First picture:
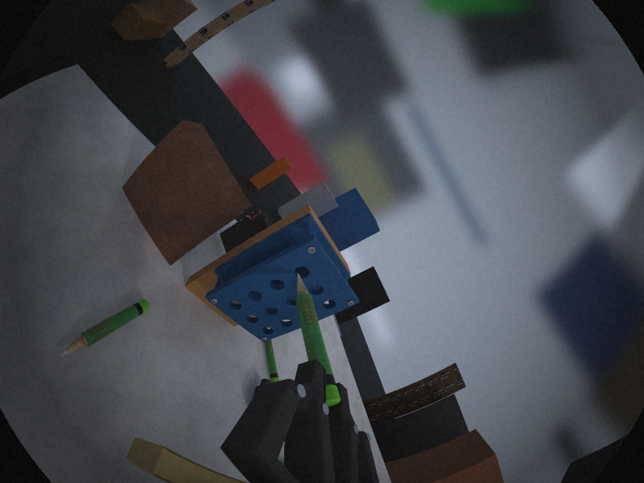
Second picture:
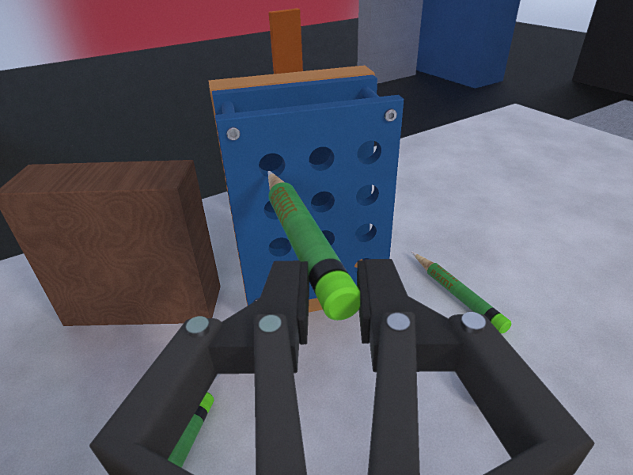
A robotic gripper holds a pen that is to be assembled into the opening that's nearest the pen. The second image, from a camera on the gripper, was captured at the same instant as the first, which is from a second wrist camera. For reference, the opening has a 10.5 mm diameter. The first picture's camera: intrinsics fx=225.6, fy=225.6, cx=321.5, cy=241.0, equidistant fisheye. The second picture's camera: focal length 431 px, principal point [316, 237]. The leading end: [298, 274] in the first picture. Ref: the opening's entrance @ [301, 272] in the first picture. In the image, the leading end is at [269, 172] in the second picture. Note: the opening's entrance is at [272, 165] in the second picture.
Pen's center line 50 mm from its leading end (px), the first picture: [313, 338]
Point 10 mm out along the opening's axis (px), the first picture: [302, 283]
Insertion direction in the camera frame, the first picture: [-0.13, -0.55, 0.83]
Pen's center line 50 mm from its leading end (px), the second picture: [303, 232]
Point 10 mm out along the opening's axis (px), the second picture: [276, 177]
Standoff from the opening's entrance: 1.5 mm
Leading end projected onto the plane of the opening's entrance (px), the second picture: [268, 170]
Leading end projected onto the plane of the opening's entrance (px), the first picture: [298, 272]
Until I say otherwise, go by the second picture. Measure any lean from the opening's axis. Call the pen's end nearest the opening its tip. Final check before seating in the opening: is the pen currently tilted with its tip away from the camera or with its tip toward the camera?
It is tilted with its tip 3° away from the camera.
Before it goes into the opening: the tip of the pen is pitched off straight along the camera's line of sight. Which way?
Away from the lens
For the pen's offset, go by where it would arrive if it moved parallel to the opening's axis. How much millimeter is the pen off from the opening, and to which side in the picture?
1.9 mm to the left
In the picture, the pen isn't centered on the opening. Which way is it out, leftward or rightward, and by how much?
Leftward, 1.9 mm
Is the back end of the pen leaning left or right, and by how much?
Right, 5°
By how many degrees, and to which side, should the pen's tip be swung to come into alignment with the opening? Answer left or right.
5 degrees, right
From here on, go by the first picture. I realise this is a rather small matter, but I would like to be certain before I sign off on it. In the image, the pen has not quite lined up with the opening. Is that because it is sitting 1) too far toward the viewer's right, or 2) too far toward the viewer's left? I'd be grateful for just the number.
2
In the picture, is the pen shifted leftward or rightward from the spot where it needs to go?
It's shifted leftward.
